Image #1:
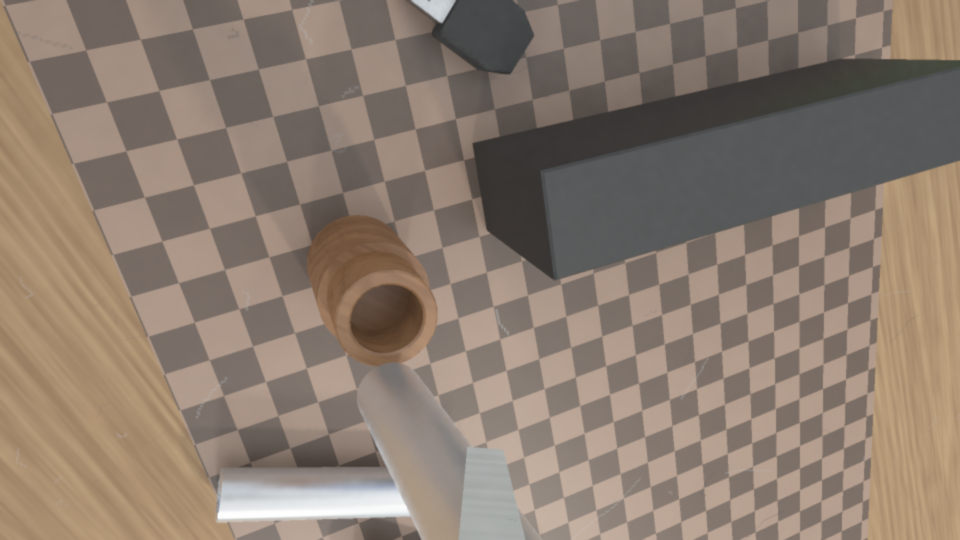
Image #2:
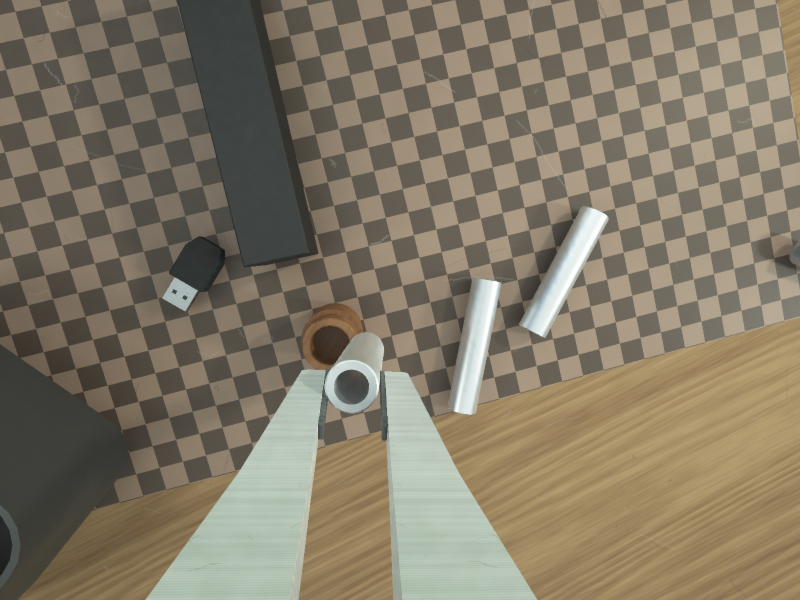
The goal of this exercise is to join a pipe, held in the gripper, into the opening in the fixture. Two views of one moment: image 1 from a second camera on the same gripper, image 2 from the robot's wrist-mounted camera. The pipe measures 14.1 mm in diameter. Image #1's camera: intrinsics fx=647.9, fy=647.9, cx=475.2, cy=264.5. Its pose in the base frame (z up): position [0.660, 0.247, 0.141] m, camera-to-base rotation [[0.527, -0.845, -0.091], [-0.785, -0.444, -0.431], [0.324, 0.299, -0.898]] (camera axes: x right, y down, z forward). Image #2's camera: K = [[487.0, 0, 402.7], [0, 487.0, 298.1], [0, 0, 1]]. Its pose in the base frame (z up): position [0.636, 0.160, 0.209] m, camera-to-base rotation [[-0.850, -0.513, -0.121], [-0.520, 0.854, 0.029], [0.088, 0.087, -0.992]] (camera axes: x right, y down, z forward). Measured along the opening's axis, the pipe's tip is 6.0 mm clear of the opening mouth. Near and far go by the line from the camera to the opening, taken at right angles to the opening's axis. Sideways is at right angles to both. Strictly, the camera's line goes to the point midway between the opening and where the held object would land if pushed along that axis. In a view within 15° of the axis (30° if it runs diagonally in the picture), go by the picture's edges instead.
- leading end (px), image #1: (389, 393)
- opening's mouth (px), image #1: (387, 320)
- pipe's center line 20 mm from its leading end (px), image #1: (416, 438)
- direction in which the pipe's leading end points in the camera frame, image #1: [-0.37, -0.23, 0.90]
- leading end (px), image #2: (366, 350)
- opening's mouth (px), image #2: (330, 345)
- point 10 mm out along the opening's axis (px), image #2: (328, 350)
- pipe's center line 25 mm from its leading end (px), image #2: (361, 360)
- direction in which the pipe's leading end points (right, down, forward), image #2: [-0.02, -0.04, 1.00]
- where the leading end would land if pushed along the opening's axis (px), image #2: (365, 347)
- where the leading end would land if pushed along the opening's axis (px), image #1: (384, 380)

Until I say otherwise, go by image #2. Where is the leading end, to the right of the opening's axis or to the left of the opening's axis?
right

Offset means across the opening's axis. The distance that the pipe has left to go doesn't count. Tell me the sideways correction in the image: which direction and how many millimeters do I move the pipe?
Left, 14.3 mm

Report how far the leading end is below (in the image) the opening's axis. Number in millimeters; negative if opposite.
+0.8

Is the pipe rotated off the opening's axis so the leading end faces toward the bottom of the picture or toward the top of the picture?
down

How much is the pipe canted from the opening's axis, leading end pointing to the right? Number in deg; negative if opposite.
+4

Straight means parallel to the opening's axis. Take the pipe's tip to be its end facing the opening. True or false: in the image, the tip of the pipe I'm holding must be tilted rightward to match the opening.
False
